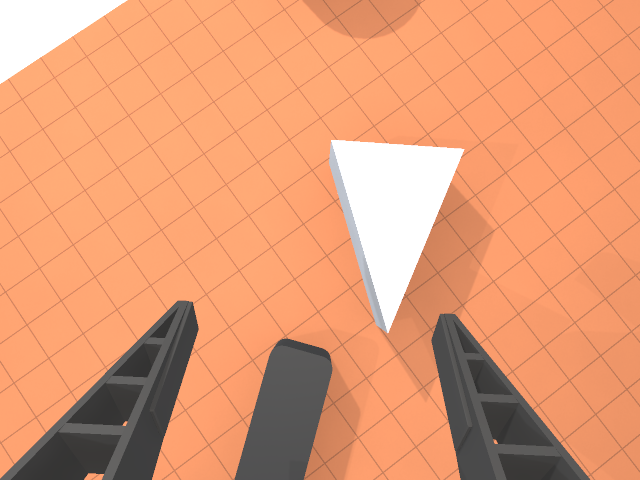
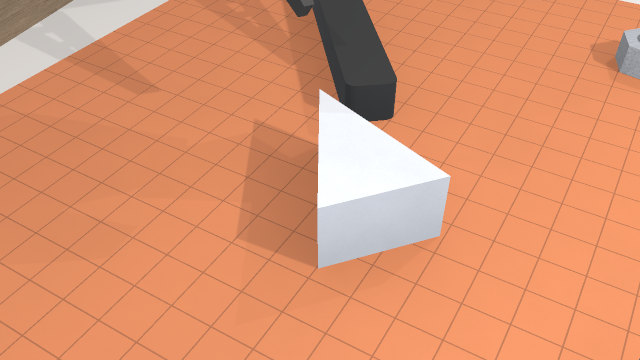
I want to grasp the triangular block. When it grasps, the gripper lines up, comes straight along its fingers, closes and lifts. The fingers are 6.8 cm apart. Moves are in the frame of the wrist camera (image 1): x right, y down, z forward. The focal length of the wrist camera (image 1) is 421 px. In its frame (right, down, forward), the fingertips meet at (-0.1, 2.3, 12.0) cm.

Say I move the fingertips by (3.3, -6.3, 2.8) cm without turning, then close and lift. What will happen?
The fingers miss it, and close on air.
